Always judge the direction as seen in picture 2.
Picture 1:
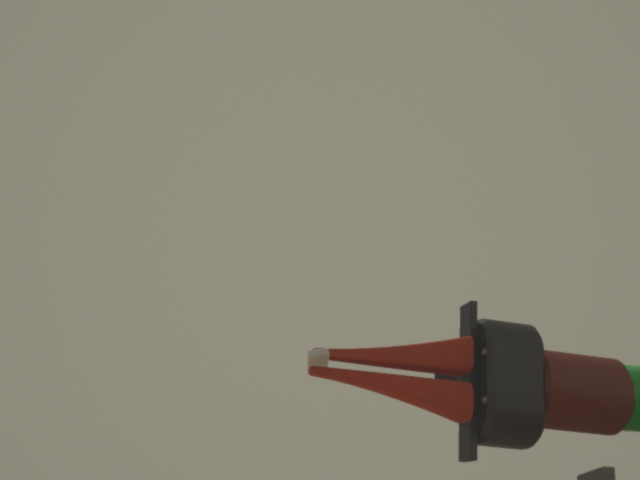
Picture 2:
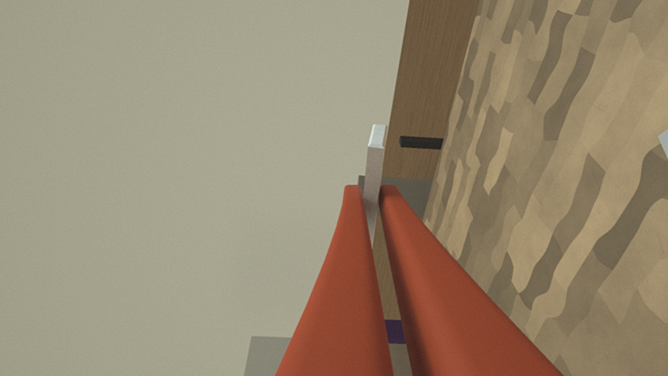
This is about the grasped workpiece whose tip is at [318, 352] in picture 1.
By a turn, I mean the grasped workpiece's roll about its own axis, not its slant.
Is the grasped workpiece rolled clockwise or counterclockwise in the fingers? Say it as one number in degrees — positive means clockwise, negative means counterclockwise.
11

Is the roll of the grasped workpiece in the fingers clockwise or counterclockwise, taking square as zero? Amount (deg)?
11° clockwise
